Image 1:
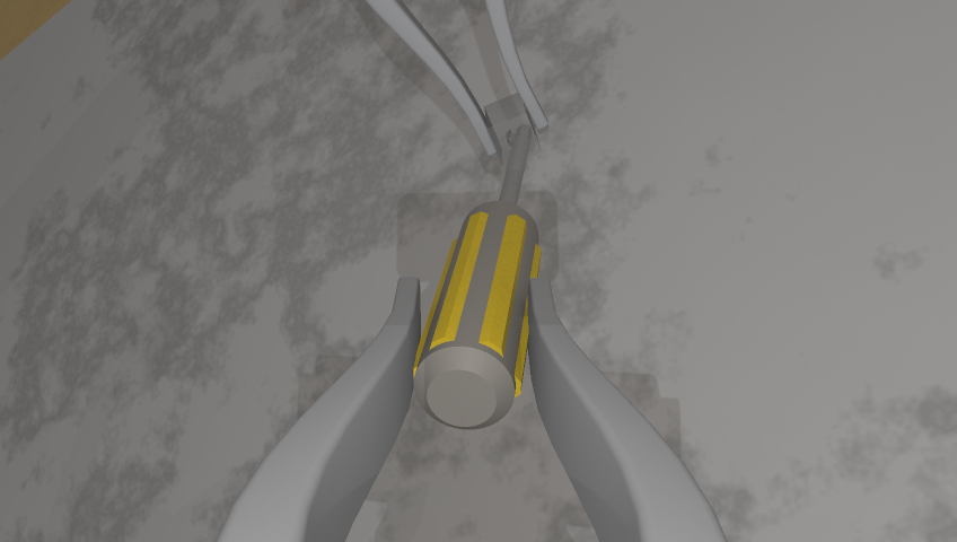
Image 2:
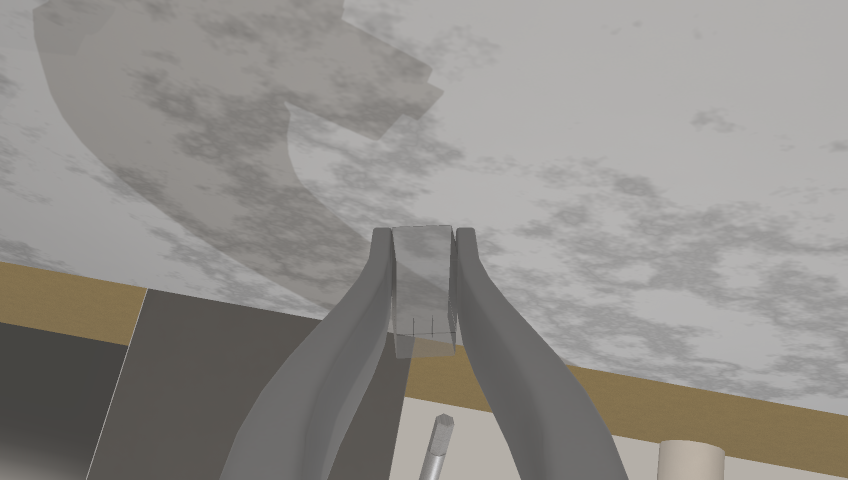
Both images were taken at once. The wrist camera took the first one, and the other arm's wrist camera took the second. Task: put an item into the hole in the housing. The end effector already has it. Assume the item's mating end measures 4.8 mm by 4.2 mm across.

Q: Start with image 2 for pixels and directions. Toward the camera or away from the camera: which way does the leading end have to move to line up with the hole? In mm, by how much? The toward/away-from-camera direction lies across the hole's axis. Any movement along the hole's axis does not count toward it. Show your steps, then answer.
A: Image 2: leading end at (445, 419), hole at (422, 337)
Image 1: leading end at (524, 130), hole at (514, 140)
Let g be the gap along the axis, d the offset away from image 2's camera, and s the offset to the right in image 2
s ≈ 6.1 mm
In image 2 it looks 19.6 mm out along the axis: 0.77 g - 0.64 d + 0.01 s = 19.6
In image 1 it looks -2.2 mm out along the axis: 0.31 g + 0.91 d - 0.29 s = -2.2
Solving: g = 19.5 mm, d = -7.1 mm
Final answer: away, 7.1 mm

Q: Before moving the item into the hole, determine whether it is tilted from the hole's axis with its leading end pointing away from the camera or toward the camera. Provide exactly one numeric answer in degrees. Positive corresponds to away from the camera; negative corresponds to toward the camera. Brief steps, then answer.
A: Leading end at (445, 419)
10 mm back along its center line: (437, 448)
If it were straight, that would be at (444, 448)
The difference has a component of 0.7 px toward the camera
At about 3.06 px/mm, that's 0.7 / 3.06 = 0.2 mm
Its tail end leans asin(0.2 / 10) = 1° that way, so its leading end points away from the camera
Final answer: +1

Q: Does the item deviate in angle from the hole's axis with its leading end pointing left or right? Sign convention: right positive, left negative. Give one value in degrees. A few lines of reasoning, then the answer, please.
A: Leading end at (445, 419)
10 mm back along its center line: (437, 448)
If it were straight, that would be at (444, 448)
The difference has a component of 6.9 px left
At about 4.05 px/mm, that's 6.9 / 4.05 = 1.7 mm
Its tail end leans asin(1.7 / 10) = 10° that way, so its leading end points right
Final answer: +10
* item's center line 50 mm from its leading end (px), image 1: (508, 200)
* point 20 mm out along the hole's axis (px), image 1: (518, 160)
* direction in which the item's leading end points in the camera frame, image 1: [0.13, -0.49, 0.87]
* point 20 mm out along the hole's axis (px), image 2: (421, 399)
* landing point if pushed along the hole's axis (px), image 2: (448, 358)
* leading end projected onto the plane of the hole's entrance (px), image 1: (520, 112)

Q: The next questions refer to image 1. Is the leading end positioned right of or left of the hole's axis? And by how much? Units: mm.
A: right, 3.8 mm

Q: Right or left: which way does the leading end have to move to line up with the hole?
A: left

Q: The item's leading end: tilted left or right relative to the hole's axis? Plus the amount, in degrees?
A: right, 10°

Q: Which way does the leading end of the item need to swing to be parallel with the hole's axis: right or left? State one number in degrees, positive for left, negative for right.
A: +10
